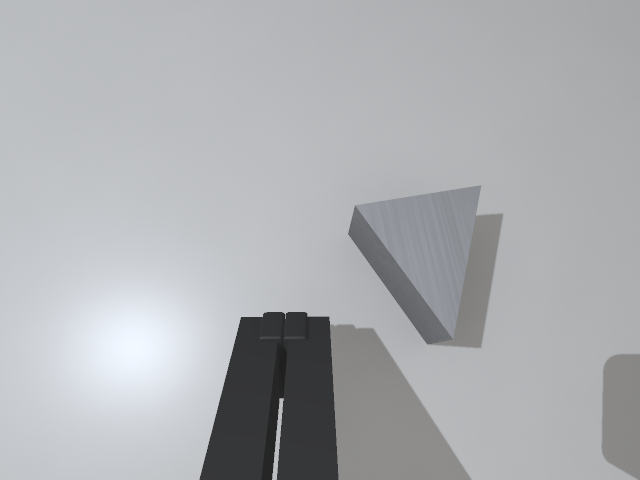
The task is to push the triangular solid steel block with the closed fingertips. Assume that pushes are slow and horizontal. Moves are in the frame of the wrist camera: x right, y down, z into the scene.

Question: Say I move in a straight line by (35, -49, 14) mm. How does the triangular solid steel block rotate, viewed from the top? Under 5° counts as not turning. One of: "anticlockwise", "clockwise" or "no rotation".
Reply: clockwise

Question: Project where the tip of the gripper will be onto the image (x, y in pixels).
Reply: (384, 202)

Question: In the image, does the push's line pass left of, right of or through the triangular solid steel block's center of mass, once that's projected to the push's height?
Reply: Left of it

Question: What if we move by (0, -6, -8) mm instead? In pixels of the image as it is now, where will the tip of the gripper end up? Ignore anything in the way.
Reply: (284, 328)

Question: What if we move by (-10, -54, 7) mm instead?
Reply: (258, 186)
